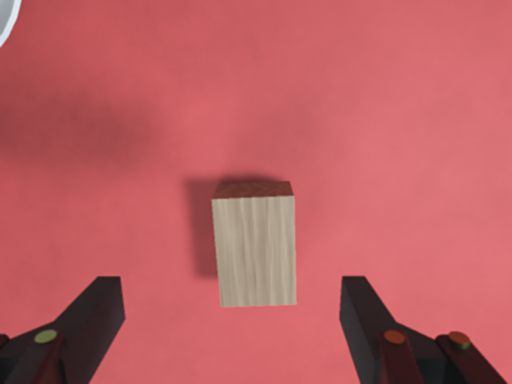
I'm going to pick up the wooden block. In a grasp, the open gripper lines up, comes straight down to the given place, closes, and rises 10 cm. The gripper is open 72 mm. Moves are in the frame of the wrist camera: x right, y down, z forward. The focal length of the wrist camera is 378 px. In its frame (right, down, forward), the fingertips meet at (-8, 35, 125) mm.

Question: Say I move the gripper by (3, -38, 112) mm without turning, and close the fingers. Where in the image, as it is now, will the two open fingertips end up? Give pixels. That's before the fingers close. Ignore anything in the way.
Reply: (191, 188) and (305, 187)

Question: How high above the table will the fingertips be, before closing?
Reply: 20 mm

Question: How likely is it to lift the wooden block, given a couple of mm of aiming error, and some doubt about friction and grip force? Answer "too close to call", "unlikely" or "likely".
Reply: too close to call
